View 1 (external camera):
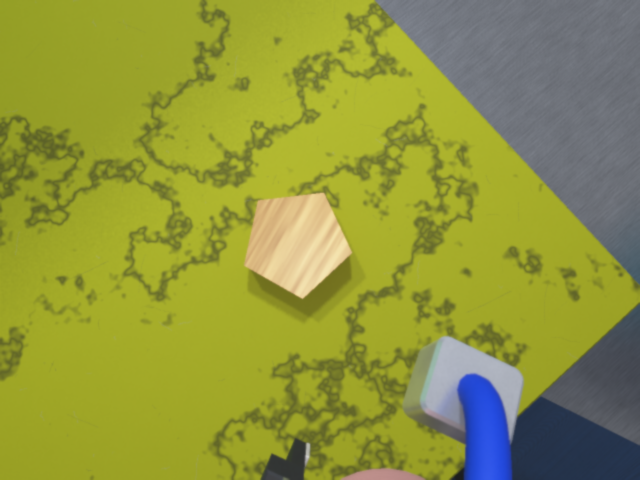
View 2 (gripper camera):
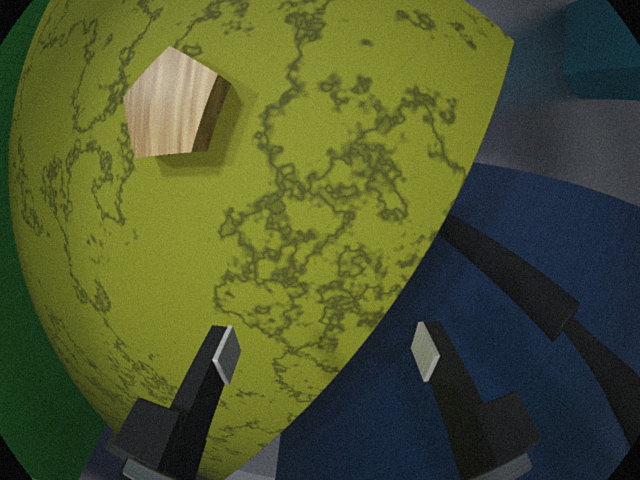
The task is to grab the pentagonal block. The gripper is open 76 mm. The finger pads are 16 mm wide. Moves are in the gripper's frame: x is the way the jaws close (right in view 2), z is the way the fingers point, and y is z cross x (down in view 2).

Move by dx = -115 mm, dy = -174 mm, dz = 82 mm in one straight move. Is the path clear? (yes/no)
no
